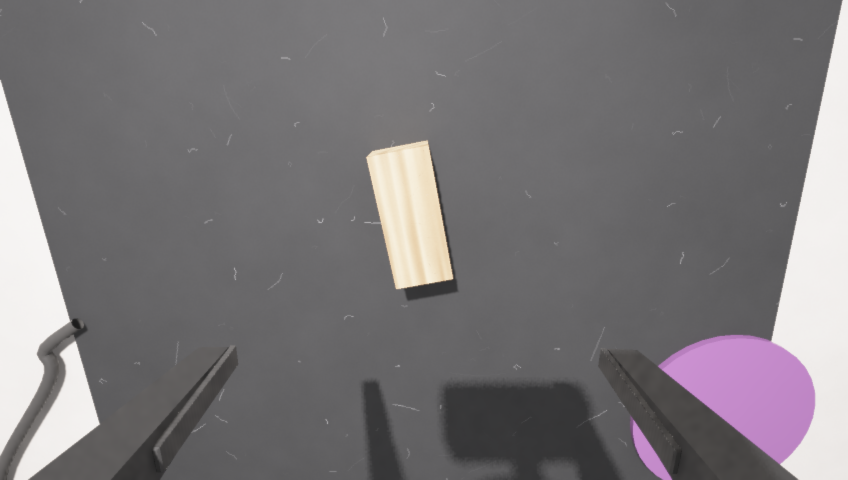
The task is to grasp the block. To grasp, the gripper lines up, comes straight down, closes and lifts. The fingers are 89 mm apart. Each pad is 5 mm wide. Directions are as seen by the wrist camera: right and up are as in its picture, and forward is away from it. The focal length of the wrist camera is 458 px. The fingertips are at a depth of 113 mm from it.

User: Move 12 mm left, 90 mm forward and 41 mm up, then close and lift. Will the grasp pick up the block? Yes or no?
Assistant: No

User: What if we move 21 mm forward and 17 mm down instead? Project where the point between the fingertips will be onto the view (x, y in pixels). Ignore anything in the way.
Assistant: [419, 395]

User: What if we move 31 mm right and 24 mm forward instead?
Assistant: [523, 335]

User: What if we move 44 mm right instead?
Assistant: [596, 355]

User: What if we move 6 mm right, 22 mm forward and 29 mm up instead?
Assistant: [440, 238]
